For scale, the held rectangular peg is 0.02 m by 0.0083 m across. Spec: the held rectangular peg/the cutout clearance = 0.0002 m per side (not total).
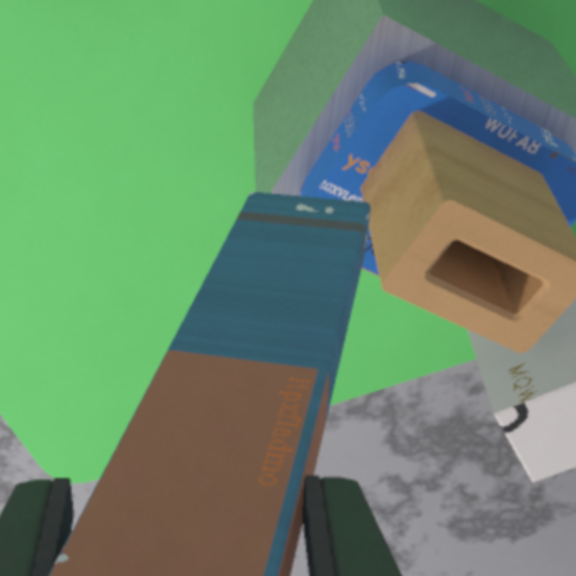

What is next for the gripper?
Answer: Tilt the held rectangular peg's back end 9.8° to the right and 9.5° away from the viewer, pivoting on its leading end. Twist it 28.3° clockwise, as seen from its back end. Move the held rectangular peg 27.0 mm to the right and 29.0 mm away from the viewer. Then guide it straight in.

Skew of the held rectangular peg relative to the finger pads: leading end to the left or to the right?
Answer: right
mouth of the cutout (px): (487, 280)
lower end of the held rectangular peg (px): (307, 219)
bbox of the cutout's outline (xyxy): [427, 240, 547, 318]
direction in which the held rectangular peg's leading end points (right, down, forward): [0.24, -0.47, 0.85]
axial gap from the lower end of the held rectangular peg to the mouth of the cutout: 11.2 mm
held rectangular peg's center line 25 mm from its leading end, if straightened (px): (318, 308)
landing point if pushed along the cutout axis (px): (304, 187)
